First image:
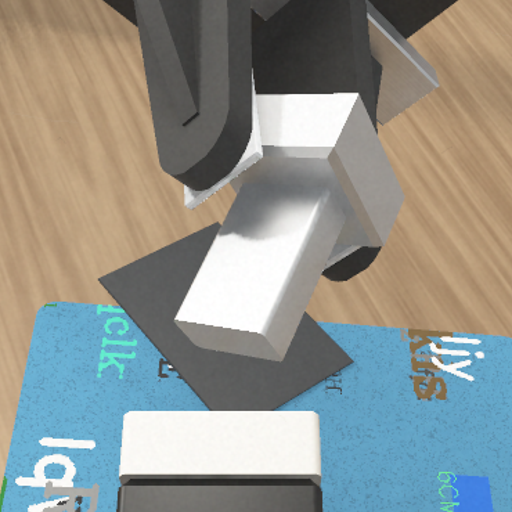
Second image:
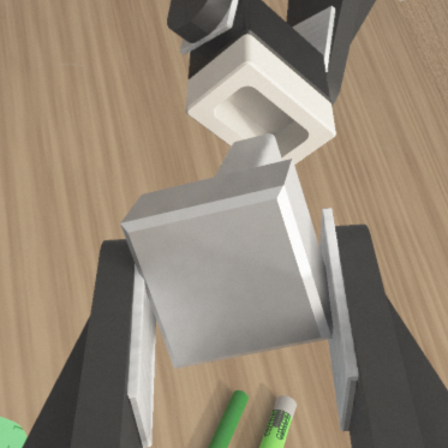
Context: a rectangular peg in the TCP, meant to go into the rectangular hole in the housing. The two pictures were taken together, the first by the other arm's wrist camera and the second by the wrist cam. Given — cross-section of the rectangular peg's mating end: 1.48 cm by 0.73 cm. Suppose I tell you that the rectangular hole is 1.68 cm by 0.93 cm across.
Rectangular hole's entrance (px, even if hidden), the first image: [223, 438]
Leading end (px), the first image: [227, 340]
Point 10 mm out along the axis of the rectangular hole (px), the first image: [224, 370]
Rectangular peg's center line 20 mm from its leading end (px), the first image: [284, 219]
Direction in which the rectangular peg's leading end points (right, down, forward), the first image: [-0.39, 0.86, -0.32]
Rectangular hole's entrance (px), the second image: [262, 124]
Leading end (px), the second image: [265, 179]
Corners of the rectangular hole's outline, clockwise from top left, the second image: [208, 112], [247, 82], [313, 135], [275, 162]
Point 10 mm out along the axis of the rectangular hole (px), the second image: [263, 163]
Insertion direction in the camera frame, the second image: [-0.05, -0.63, 0.77]
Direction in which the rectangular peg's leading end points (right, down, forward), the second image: [0.11, -0.29, 0.95]
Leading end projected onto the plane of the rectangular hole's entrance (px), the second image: [262, 121]
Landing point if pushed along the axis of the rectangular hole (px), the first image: [225, 437]

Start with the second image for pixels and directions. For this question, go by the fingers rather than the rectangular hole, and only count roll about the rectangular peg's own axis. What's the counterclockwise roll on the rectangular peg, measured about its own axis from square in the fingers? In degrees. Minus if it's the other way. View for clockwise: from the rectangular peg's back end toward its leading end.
15

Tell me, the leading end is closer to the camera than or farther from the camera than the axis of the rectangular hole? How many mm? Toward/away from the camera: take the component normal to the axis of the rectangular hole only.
0.5 mm closer

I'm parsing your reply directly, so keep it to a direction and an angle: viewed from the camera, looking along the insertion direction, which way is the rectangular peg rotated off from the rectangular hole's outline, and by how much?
clockwise 25°

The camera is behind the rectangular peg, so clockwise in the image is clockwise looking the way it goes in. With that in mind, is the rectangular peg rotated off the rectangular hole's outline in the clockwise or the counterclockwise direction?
It's rotated off in the clockwise direction.

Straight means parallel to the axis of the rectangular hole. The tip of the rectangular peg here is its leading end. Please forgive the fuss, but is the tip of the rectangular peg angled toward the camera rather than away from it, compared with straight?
No

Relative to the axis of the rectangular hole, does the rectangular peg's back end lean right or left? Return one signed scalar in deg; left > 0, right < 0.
9
